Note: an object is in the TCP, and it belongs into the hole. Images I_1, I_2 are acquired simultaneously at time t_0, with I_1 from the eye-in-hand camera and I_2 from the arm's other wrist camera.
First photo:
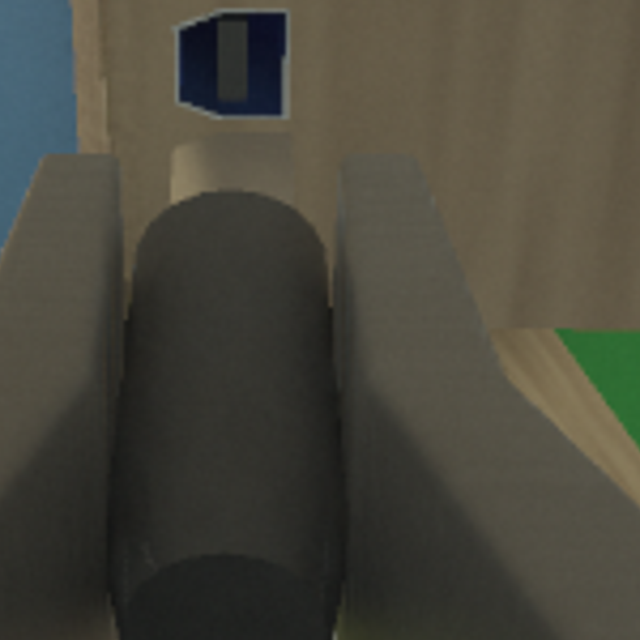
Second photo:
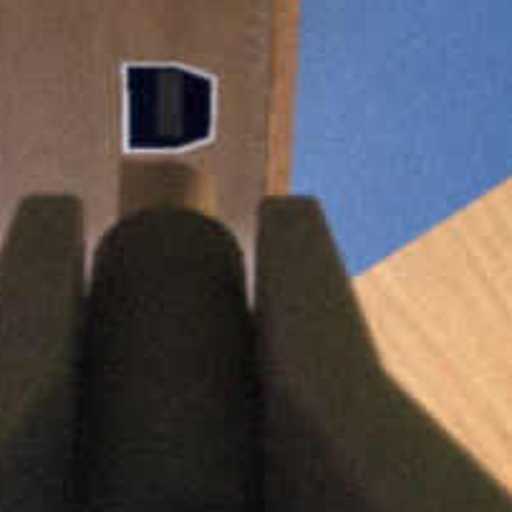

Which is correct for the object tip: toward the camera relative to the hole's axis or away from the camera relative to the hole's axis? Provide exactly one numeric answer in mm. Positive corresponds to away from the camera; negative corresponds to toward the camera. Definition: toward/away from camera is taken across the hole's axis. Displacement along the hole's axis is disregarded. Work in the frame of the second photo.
0.0

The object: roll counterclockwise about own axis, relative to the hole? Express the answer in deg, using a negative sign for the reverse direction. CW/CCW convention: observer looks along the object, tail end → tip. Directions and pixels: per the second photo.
0
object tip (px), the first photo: [232, 185]
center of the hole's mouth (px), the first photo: [231, 65]
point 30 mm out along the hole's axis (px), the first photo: [229, 311]
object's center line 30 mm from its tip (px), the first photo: [226, 520]
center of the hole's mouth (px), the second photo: [169, 108]
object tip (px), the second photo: [167, 203]
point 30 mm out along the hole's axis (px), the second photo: [169, 302]
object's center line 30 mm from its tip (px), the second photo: [169, 465]
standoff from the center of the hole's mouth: 16.6 mm
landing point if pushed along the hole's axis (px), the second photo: [167, 108]
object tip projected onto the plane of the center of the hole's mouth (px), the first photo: [233, 65]
